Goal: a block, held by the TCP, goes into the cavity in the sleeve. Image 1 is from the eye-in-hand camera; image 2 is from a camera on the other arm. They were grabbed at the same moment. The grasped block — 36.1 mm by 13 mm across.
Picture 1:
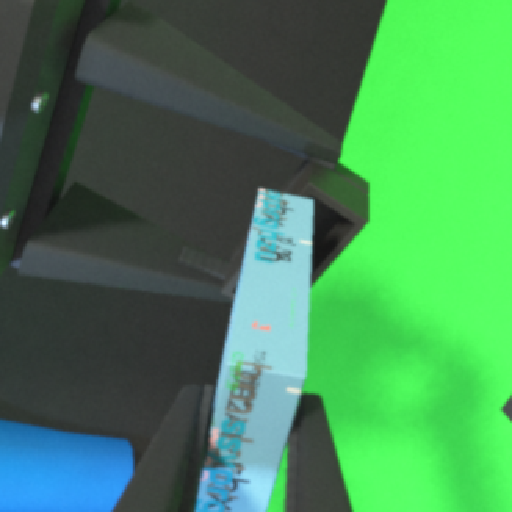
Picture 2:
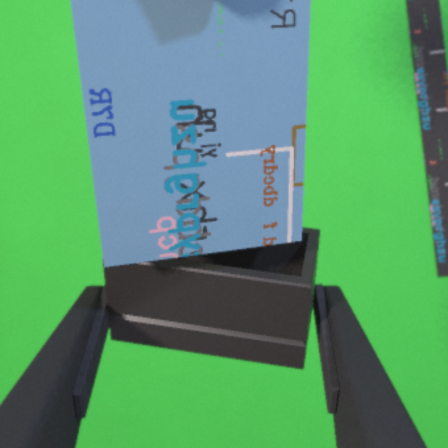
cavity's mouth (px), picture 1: [292, 259]
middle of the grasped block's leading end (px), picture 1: [271, 256]
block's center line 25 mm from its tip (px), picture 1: [263, 318]
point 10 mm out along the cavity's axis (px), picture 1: [287, 281]
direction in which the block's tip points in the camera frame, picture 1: [0.00, -0.45, 0.89]
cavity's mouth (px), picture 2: [216, 241]
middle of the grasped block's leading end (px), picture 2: [202, 234]
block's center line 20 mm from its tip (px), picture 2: [198, 141]
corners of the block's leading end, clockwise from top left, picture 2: [105, 227], [285, 205], [301, 241], [104, 268]
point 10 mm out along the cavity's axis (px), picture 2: [216, 201]
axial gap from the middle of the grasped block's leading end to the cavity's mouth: 6.5 mm
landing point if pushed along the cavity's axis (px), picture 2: [202, 260]
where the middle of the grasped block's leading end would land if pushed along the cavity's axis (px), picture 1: [274, 242]
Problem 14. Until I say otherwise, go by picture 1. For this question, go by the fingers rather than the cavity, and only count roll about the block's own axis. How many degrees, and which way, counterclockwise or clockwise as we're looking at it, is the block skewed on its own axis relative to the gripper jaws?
8 degrees clockwise
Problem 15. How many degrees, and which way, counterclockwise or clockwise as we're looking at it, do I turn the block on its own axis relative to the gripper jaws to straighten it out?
8 degrees counterclockwise
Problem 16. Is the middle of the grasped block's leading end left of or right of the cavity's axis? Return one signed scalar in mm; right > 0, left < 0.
-5.2
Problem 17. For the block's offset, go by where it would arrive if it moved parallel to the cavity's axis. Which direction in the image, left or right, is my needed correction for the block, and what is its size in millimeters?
Right, 5.2 mm
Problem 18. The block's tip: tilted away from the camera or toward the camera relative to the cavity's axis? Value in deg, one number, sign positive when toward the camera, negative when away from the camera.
-1
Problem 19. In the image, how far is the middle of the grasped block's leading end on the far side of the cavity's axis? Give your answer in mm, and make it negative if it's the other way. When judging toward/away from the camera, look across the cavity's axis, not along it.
-3.7
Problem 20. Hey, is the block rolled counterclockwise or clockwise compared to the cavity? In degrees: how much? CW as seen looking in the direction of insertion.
22 deg counterclockwise
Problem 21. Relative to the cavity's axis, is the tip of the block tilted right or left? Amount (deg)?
3 deg left
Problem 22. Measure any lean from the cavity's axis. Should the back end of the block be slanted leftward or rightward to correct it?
It should be slanted leftward.
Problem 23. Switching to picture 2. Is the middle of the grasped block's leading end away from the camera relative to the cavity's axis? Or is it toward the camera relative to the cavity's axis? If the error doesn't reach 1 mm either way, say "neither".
toward
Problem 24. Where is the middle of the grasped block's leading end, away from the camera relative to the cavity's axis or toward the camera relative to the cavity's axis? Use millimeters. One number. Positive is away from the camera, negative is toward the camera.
-5.8
